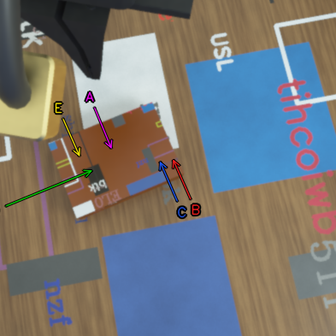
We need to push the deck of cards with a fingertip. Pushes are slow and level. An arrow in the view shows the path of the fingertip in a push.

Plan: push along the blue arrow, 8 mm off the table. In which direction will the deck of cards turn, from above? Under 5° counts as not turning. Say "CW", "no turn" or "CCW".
CCW
